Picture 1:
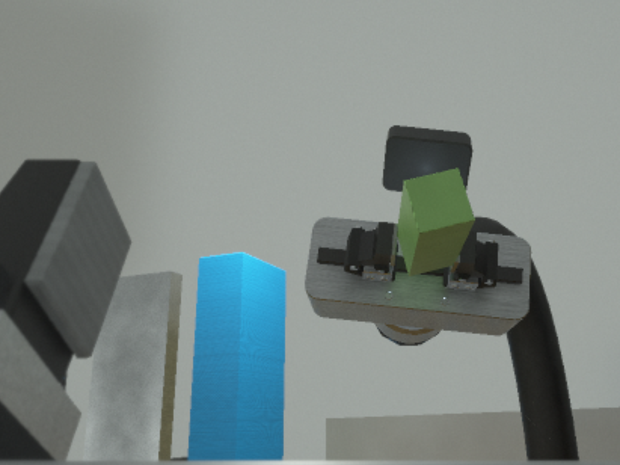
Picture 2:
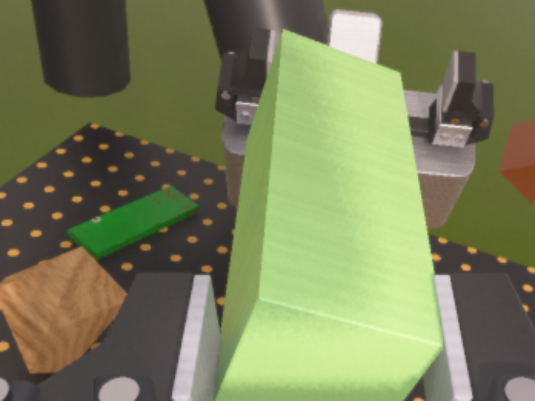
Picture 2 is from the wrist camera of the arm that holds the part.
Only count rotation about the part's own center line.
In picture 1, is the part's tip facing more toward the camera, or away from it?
Toward
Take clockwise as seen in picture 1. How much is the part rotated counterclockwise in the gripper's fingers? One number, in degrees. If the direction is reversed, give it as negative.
21
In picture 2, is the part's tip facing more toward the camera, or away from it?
Away
